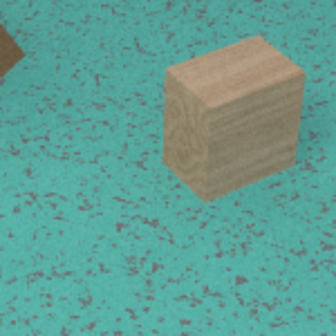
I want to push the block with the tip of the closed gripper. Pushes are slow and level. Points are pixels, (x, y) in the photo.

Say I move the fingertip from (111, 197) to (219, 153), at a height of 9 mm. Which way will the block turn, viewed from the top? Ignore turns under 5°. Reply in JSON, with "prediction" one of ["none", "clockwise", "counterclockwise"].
{"prediction": "none"}
